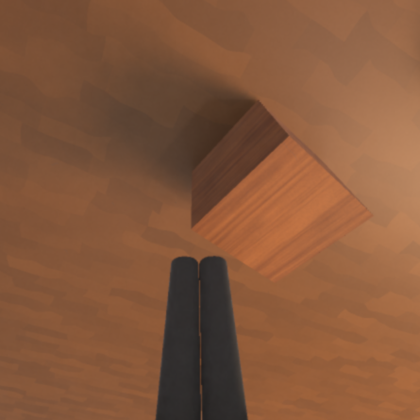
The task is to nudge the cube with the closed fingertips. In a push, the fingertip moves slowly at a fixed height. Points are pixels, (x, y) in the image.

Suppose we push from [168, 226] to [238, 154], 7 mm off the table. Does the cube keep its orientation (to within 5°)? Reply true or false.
false
